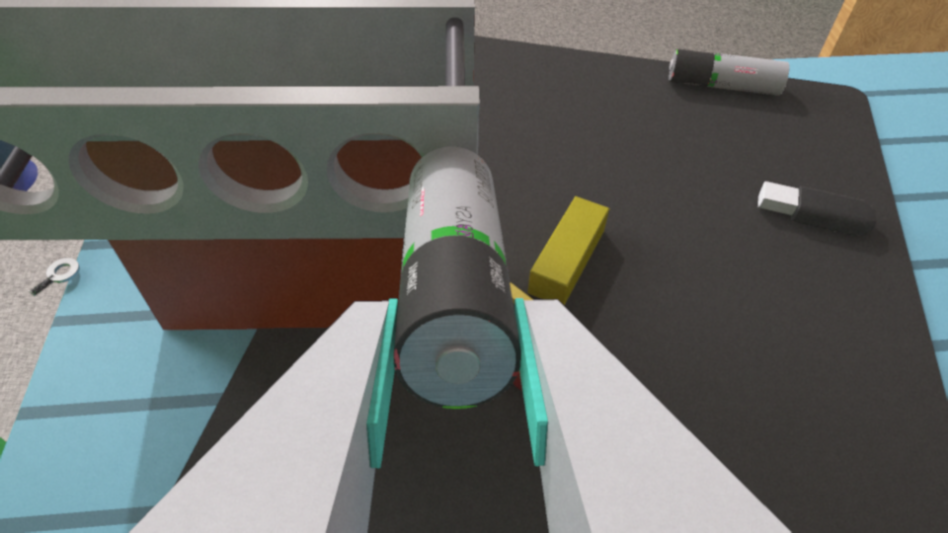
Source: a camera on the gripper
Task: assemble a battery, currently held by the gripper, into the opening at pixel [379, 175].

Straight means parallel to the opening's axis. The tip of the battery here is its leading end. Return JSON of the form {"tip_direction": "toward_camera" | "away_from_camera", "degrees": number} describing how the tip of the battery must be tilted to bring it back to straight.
{"tip_direction": "toward_camera", "degrees": 19}
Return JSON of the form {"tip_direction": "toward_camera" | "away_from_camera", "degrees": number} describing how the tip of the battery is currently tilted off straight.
{"tip_direction": "away_from_camera", "degrees": 19}
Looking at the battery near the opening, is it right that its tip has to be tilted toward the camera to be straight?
Yes
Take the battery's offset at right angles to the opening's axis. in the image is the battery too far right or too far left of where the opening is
too far right
